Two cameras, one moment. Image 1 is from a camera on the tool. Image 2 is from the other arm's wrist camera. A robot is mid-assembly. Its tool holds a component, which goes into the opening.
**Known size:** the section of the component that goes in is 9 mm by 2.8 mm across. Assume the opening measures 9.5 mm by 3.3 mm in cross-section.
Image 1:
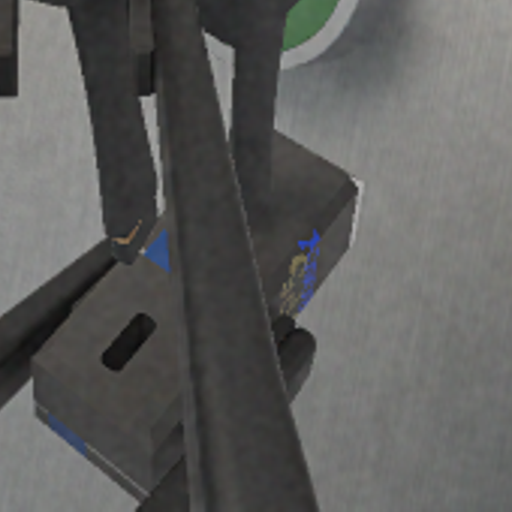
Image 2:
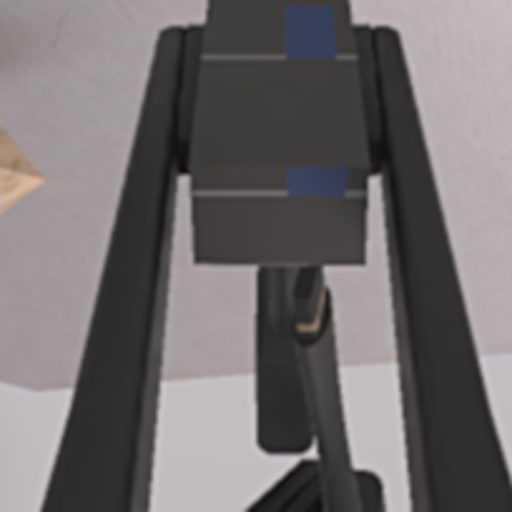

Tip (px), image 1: (136, 238)
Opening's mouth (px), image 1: (128, 341)
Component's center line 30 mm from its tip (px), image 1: (109, 73)
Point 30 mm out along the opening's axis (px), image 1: (130, 200)
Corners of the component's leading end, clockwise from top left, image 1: (141, 210), (159, 216), (131, 266), (113, 259)
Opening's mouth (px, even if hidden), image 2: (286, 220)
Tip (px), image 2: (306, 274)
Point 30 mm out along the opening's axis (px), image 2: (286, 391)
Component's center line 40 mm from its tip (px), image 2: (338, 483)
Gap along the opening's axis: 14 mm
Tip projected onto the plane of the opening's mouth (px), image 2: (307, 191)
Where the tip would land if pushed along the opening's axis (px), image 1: (135, 301)

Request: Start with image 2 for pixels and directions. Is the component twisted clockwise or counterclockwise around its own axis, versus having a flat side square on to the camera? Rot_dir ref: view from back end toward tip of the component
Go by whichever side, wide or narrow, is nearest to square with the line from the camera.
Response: Counterclockwise

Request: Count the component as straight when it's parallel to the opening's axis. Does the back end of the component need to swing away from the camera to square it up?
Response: Yes

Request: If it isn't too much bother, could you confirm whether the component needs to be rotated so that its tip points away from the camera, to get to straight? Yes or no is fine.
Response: No

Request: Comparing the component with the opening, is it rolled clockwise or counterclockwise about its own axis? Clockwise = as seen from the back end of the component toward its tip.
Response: Counterclockwise

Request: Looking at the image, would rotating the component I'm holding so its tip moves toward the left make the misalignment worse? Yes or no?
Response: Yes

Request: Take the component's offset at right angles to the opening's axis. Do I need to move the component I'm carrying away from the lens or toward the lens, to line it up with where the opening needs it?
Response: I need to move it toward the lens.

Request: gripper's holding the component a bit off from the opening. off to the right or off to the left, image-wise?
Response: to the right

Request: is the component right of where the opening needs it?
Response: yes

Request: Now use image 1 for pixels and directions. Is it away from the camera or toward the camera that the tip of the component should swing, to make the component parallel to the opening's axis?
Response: Away

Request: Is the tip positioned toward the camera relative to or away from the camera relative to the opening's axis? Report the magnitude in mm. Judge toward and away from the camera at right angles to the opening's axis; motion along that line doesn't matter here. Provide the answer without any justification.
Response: Away, 6 mm
